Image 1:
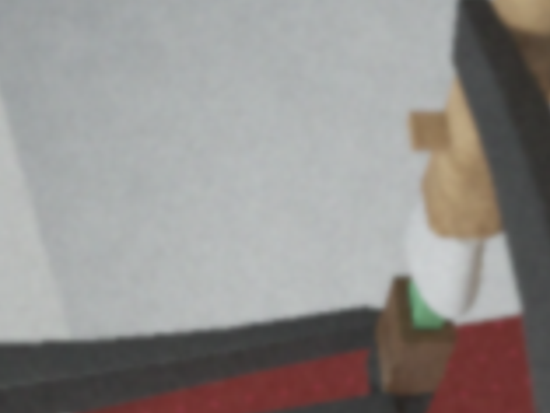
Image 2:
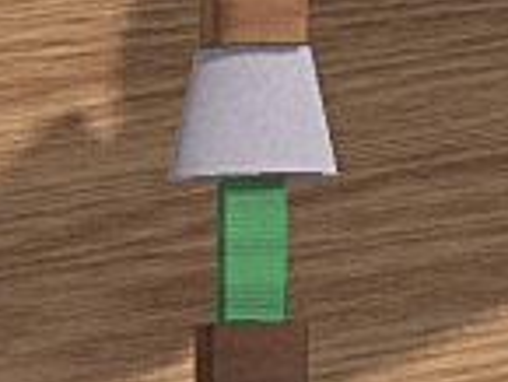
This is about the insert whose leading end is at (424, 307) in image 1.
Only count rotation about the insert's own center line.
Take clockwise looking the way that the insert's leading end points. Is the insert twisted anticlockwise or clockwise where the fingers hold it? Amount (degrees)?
0.0°
